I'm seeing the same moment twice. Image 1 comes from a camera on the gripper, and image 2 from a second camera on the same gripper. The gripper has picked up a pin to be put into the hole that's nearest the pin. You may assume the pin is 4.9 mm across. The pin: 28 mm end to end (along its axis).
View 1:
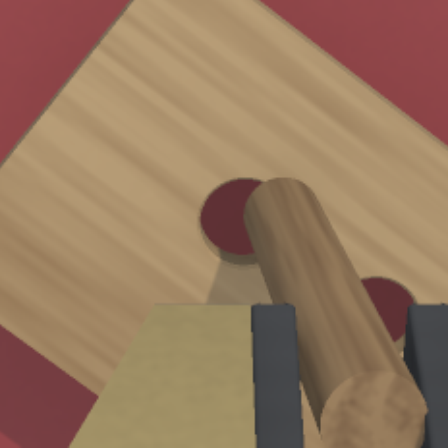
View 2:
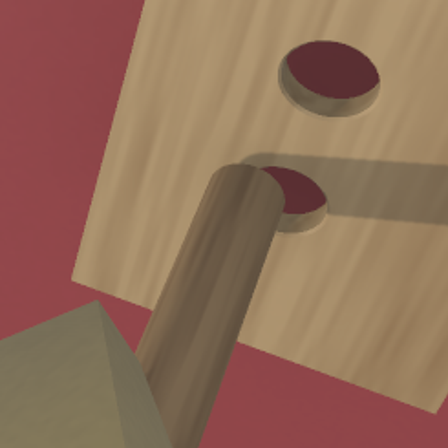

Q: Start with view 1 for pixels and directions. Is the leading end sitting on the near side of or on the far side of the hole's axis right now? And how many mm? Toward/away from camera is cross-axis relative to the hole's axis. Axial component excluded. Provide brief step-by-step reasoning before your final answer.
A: View 1: leading end at [281, 214], hole at [244, 223]
View 2: leading end at [246, 194], hole at [281, 202]
Let g be the gap along the axis, d the offset away from view 1's camera, and s the offset to the right in view 1
s ≈ 2.5 mm
In view 1 it looks -0.3 mm out along the axis: 0.36 g + 0.93 d - 0.03 s = -0.3
In view 2 it looks 0.1 mm out along the axis: 0.71 g - 0.47 d - 0.52 s = 0.1
Solving: g = 1.4 mm, d = -0.8 mm
So: near side, 0.8 mm
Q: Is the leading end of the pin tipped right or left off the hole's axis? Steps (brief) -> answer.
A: Leading end at [281, 214]
20 mm back along its center line: [341, 349]
If it were straight, that would be at [309, 357]
The difference has a component of 33.0 px right
At about 20.01 px/mm, that's 33.0 / 20.01 = 1.6 mm
Its tail end leans asin(1.6 / 20) = 5° that way, so its leading end points left
So: left
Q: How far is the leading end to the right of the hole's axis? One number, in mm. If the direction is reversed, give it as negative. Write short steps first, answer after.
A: Leading end at [281, 214], hole at [244, 223]
Gap along the axis ≈ 1.5 mm
Pushed straight in, it lands at [280, 206]
Its miss has a component of 37.9 px right
Scale that way ≈ 15.44 px/mm
Offset = 37.9 / 15.44 = 2.5 mm
So: 2.5
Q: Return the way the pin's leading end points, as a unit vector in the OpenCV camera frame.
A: [-0.10, -0.12, 0.99]
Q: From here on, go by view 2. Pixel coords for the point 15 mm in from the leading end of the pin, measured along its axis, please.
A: [179, 364]
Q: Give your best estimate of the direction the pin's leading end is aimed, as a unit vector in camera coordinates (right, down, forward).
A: [0.38, -0.52, 0.76]
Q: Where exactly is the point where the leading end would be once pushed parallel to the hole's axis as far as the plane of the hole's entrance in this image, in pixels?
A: [250, 179]
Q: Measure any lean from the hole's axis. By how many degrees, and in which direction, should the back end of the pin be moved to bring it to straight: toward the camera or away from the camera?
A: 3°, away from the camera
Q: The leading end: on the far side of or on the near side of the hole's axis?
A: near side
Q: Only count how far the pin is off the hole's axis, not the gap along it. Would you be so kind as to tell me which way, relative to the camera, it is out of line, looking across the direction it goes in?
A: Toward the camera
